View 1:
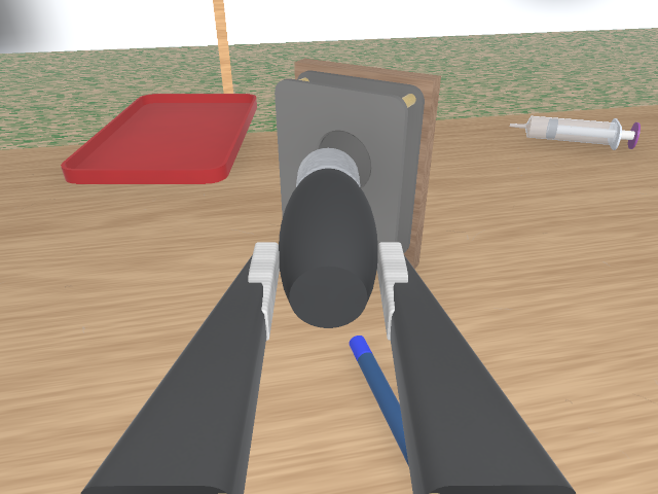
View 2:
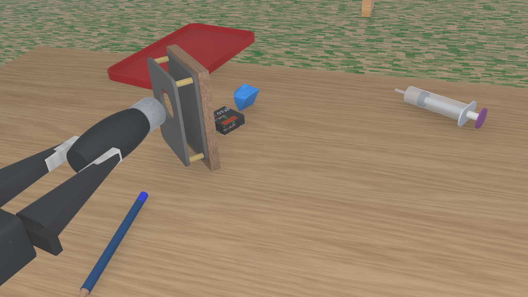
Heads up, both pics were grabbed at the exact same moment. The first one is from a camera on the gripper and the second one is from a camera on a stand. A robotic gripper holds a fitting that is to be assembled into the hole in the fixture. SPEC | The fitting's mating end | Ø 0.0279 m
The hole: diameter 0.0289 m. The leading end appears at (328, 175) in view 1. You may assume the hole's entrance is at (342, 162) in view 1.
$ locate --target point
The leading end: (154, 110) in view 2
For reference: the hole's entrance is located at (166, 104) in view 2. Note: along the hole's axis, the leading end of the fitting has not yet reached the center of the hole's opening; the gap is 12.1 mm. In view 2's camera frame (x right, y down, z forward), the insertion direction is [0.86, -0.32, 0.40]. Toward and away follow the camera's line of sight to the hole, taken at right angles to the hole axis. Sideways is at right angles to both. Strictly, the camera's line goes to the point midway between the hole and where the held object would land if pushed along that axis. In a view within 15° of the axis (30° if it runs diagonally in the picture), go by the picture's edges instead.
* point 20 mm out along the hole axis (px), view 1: (320, 177)
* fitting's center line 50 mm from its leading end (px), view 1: (328, 231)
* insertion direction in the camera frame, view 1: [0.51, -0.47, 0.72]
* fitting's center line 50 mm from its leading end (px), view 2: (115, 137)
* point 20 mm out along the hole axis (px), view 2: (145, 110)
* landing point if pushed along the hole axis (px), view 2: (166, 106)
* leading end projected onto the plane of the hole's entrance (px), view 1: (341, 166)

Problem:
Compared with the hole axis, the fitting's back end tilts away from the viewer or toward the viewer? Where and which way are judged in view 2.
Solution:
toward

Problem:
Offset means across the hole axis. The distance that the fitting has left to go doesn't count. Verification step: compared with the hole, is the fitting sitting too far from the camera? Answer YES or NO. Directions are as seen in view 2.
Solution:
YES

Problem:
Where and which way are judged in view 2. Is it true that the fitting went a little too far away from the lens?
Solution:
Yes

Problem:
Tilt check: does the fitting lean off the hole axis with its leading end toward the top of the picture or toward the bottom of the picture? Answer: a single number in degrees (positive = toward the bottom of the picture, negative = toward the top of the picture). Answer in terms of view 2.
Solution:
-14

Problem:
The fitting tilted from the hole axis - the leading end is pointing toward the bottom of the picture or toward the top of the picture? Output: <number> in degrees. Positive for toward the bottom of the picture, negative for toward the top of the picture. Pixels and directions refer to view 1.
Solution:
-19

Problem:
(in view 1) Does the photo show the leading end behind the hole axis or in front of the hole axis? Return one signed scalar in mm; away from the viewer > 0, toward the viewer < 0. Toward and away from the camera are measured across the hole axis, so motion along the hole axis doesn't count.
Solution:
+2.0

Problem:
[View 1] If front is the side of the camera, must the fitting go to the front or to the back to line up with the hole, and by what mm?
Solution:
To the front, 2.0 mm.
